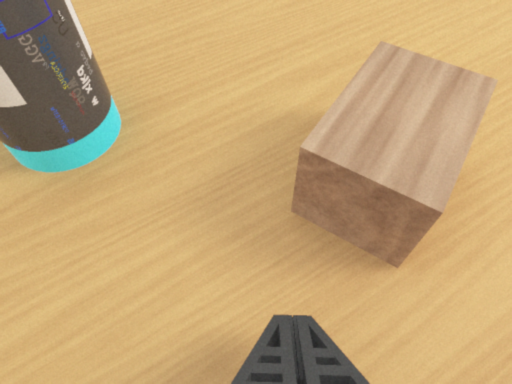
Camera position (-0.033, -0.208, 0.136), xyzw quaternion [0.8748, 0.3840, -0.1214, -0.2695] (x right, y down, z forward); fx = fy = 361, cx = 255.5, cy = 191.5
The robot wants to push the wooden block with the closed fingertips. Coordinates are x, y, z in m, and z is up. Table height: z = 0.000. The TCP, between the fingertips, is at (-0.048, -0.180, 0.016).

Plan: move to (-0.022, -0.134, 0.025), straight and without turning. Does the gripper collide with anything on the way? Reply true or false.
false

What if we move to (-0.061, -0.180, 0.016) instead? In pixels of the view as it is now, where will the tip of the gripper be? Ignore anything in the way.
(264, 297)

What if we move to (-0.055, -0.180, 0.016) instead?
(276, 309)

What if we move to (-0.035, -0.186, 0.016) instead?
(308, 371)

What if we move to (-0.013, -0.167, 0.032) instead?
(425, 377)

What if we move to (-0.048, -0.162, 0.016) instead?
(327, 290)

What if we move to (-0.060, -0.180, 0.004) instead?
(266, 310)
